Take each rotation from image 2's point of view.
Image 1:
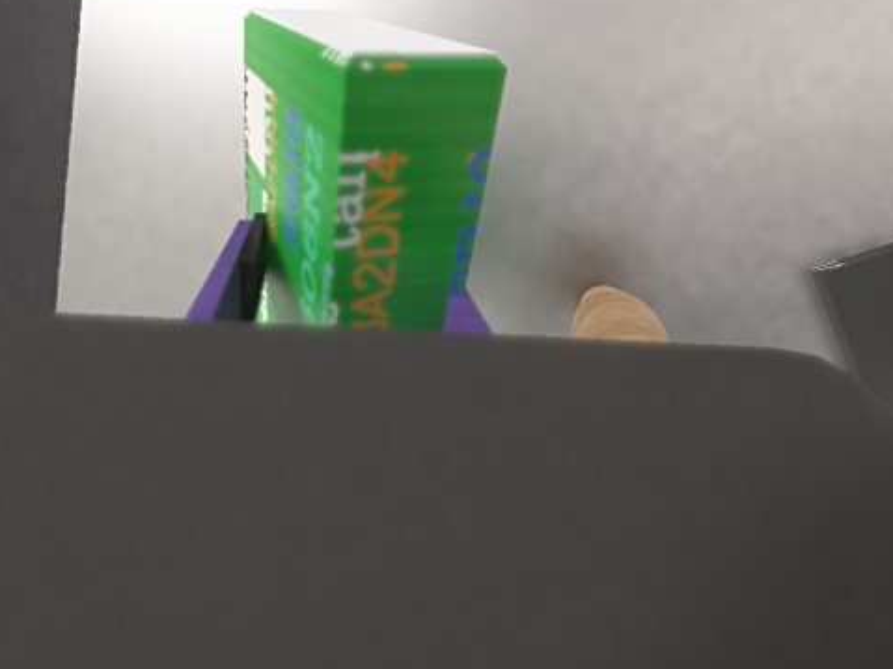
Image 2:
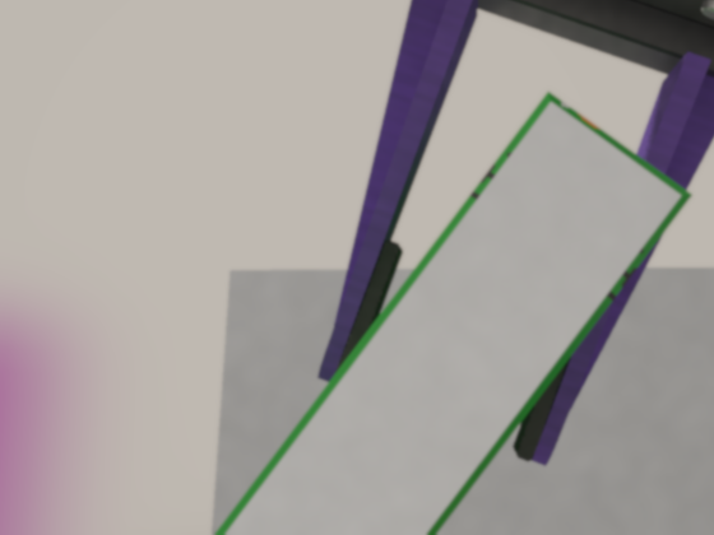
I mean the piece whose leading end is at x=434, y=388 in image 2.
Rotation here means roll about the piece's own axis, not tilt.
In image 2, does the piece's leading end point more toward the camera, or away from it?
Toward

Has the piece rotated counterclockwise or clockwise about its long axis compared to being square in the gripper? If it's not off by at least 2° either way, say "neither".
Clockwise

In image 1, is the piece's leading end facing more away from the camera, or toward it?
Away

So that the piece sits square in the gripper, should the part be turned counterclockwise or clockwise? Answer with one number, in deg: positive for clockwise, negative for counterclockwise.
-16.4
